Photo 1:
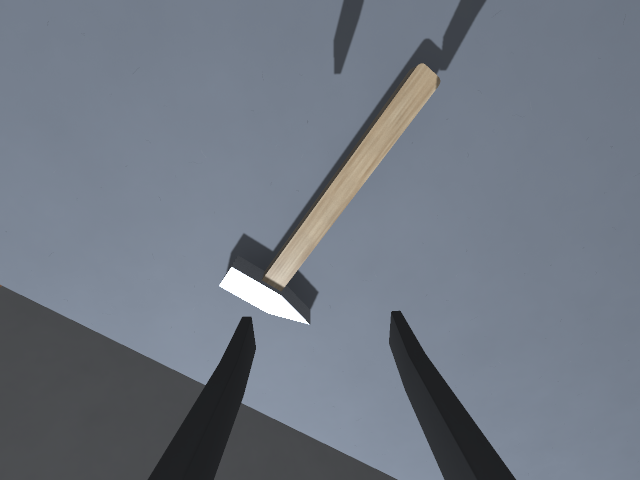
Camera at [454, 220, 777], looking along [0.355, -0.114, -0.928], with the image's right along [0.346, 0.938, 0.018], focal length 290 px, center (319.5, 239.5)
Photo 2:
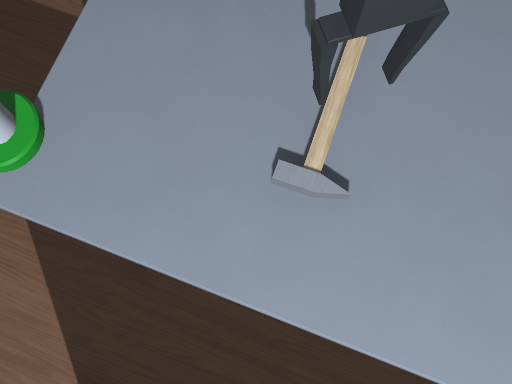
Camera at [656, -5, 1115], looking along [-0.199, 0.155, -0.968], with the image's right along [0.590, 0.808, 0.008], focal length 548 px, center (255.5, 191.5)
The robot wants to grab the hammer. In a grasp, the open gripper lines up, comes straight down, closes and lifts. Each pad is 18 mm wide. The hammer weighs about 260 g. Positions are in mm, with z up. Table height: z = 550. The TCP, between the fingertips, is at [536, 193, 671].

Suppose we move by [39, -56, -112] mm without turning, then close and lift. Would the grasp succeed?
Yes.

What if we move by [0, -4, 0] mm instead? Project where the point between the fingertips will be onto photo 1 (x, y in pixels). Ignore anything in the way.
[312, 333]

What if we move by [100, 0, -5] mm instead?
[380, 452]

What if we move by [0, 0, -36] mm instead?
[320, 288]

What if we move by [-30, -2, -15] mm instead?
[295, 261]
